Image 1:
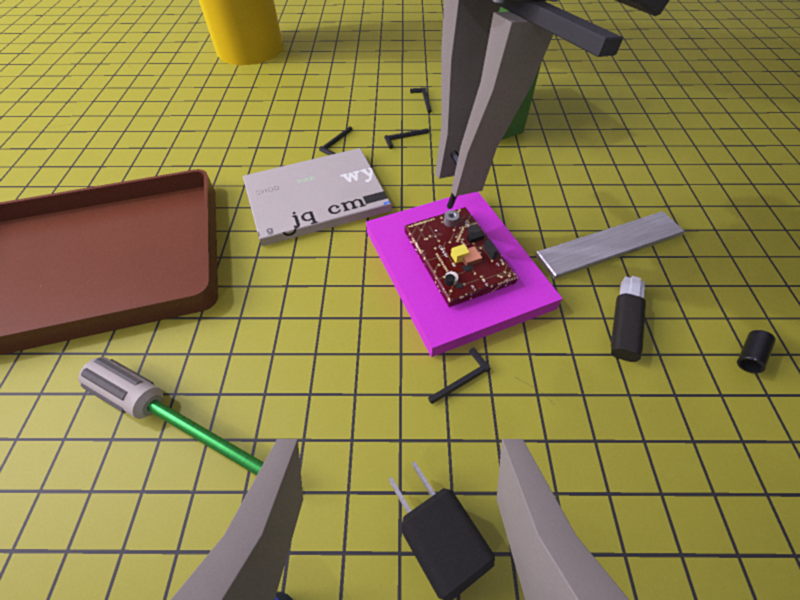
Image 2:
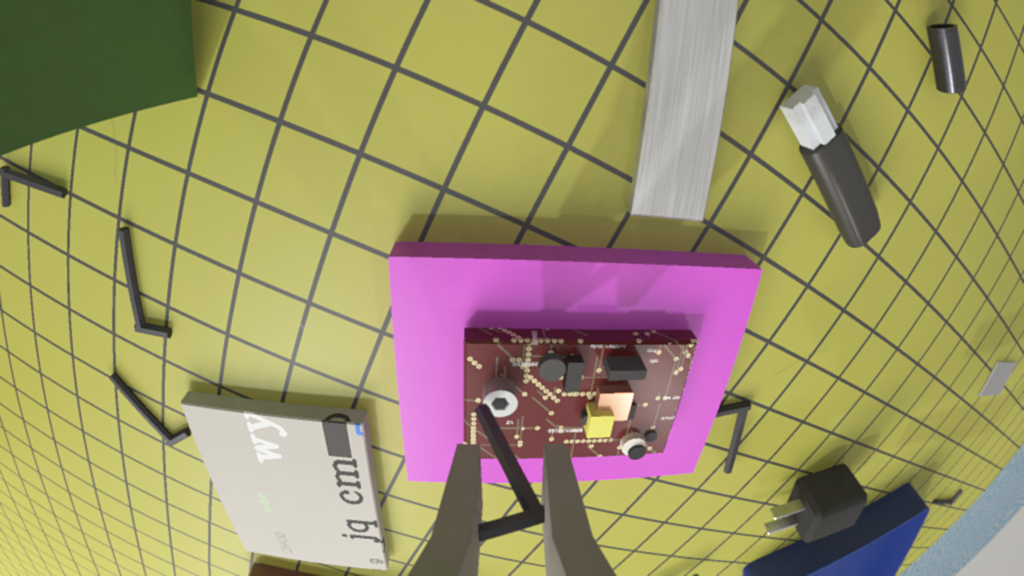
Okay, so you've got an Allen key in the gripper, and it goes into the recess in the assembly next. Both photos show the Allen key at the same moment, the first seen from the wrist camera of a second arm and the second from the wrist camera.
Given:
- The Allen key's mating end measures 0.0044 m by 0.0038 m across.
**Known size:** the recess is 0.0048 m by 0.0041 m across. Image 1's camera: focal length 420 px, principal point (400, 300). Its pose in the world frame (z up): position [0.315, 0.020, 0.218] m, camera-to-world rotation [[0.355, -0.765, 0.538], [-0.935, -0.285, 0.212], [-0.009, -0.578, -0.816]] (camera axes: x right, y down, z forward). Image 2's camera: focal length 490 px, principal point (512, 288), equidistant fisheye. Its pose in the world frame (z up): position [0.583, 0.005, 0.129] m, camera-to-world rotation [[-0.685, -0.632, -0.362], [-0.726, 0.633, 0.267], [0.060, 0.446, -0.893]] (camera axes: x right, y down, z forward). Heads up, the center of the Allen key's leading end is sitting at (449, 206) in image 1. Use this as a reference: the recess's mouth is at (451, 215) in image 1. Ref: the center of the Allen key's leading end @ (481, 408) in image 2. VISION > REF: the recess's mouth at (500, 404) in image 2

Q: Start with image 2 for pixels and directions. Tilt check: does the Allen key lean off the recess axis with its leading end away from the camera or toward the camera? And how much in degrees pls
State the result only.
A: Toward, 1°

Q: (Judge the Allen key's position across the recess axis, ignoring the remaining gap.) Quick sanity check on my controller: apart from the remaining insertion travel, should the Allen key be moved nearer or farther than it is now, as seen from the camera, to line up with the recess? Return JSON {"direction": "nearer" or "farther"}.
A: {"direction": "farther"}

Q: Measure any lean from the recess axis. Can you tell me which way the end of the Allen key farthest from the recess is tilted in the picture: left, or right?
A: Right

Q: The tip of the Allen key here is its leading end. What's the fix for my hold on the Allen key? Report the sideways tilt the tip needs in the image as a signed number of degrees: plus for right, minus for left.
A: 17°
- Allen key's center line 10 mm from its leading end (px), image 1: (453, 198)
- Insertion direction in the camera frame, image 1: [0.01, 0.58, 0.82]
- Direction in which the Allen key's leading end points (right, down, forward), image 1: [-0.10, 0.33, 0.94]
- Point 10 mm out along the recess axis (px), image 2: (501, 428)
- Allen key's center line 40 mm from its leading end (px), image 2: (540, 523)
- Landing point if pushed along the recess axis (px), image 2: (481, 401)
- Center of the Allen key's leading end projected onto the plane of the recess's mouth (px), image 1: (449, 209)
